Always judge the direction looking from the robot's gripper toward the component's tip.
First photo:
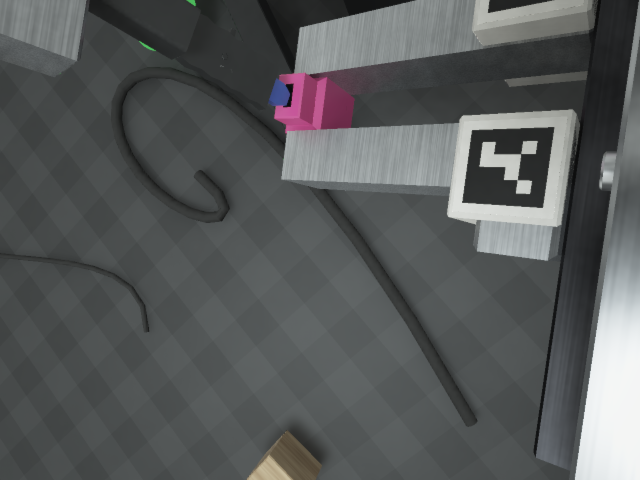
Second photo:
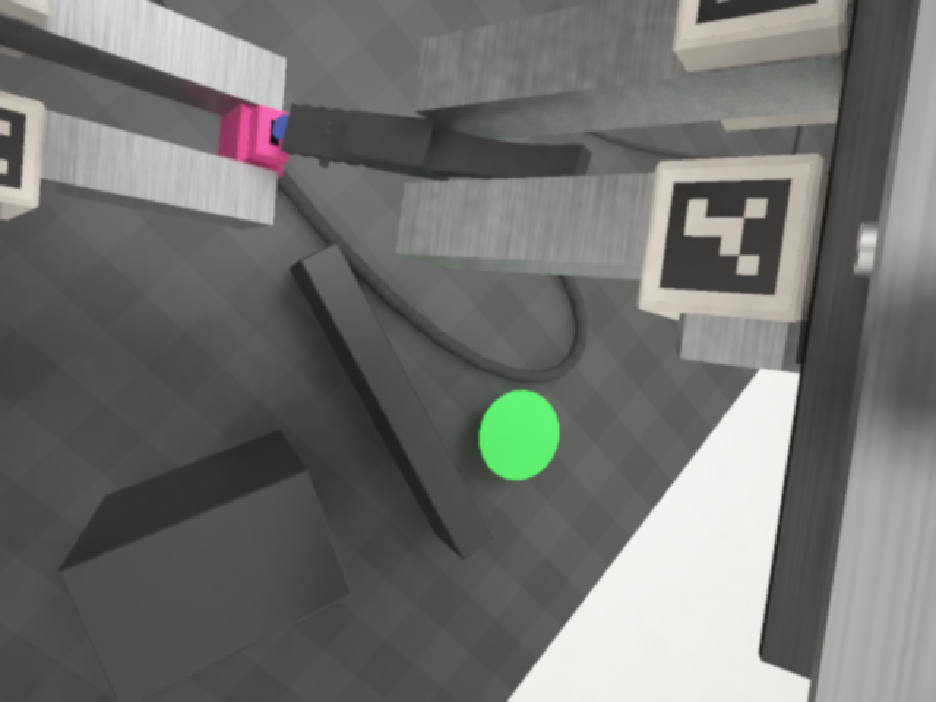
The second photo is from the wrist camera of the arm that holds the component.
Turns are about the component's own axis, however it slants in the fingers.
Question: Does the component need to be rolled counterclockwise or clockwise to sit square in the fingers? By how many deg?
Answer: Counterclockwise, 2°
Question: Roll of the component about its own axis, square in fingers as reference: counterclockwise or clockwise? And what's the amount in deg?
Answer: Clockwise, 2°
